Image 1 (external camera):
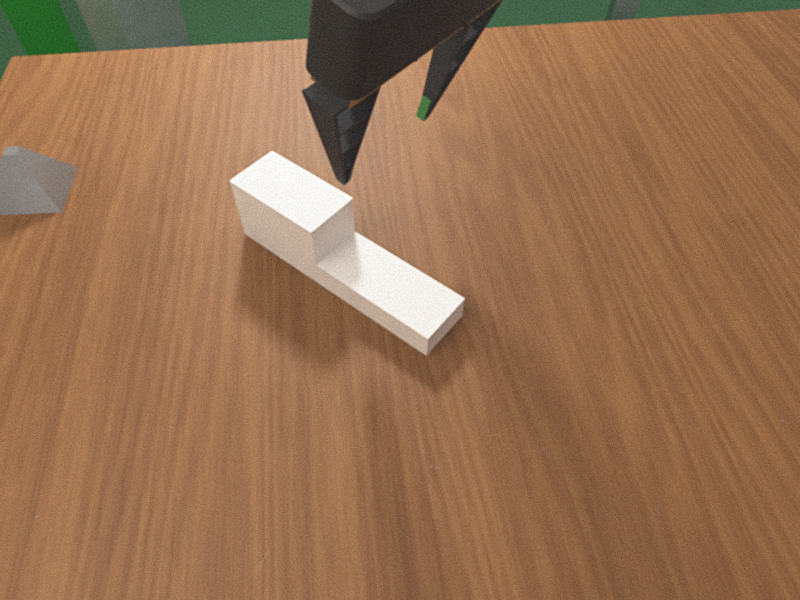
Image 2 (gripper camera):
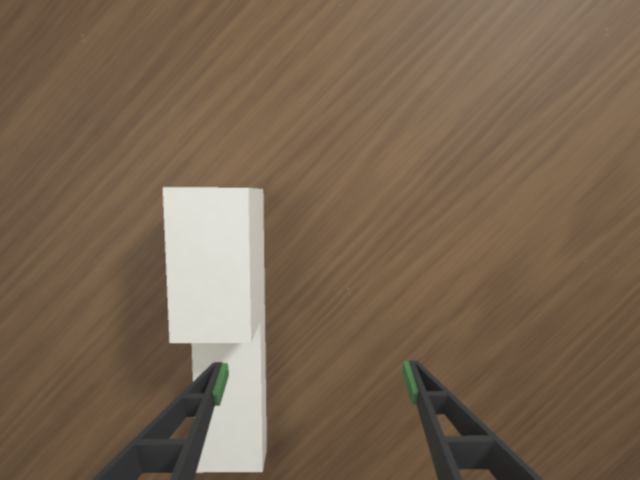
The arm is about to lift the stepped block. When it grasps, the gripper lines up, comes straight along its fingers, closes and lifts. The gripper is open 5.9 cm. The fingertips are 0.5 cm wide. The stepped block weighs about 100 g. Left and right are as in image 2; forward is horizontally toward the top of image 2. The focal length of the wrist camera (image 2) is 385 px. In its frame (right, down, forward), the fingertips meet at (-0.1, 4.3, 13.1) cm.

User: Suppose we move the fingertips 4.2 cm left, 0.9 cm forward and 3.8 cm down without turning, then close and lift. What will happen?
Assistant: It's held firmly, and lifts cleanly.

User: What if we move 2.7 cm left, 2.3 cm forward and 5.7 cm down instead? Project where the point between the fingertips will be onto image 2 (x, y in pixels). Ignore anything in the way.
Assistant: (259, 269)

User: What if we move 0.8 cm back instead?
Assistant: (315, 391)
